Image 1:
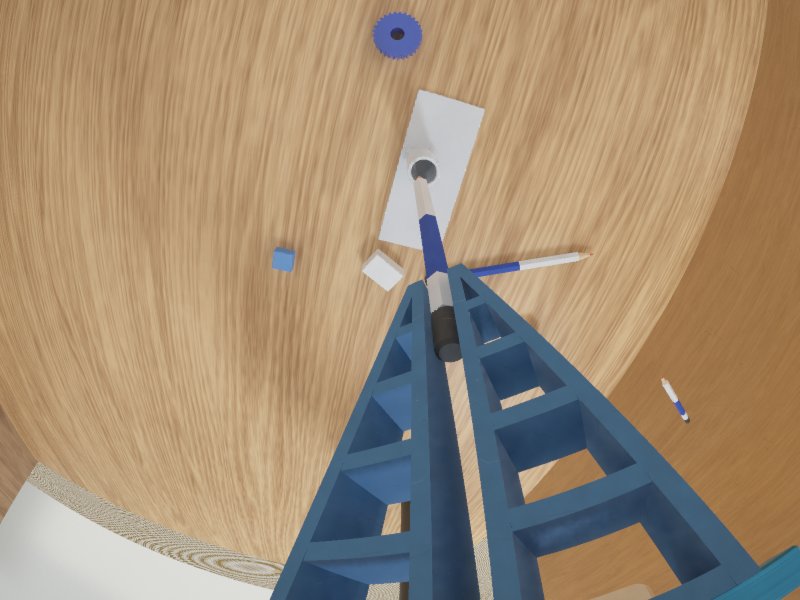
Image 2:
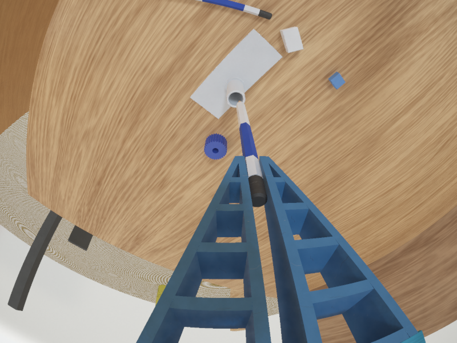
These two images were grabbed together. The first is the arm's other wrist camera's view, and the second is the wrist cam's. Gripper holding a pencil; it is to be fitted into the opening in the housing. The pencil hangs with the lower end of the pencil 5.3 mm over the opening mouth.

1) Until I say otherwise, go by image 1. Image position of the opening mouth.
(423, 172)
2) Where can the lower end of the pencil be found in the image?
(419, 176)
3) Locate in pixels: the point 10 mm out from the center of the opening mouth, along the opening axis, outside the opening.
(424, 175)
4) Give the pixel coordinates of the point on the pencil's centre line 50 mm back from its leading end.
(425, 207)
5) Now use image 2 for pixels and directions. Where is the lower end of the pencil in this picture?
(239, 101)
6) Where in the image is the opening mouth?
(235, 99)
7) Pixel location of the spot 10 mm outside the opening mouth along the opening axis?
(236, 102)
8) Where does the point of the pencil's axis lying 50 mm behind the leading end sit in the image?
(243, 118)
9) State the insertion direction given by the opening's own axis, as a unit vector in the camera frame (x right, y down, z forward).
[0.01, -0.65, 0.76]
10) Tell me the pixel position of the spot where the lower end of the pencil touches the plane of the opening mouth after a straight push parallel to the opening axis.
(239, 99)
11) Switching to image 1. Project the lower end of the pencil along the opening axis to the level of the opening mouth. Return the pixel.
(418, 174)
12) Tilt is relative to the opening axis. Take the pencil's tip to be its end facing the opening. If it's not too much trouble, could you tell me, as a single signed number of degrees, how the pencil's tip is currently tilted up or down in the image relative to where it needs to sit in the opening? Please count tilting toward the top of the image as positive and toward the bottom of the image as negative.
+5.2°
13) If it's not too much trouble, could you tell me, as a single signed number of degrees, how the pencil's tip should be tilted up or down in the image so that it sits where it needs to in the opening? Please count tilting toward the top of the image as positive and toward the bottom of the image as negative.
-5.2°
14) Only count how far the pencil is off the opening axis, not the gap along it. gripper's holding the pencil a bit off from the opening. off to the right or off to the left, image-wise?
to the left
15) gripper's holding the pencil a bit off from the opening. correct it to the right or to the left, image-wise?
to the right
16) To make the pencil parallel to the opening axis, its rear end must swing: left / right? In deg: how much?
left, 1.5°
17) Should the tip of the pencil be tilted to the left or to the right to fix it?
The tip should be tilted to the right.
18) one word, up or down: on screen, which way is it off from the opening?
down
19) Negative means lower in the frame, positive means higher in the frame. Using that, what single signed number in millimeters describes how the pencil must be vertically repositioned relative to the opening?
+1.8 mm
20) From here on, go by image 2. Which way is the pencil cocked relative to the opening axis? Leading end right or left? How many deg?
left, 1.5°
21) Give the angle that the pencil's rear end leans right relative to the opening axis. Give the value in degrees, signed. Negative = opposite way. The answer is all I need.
+1.5
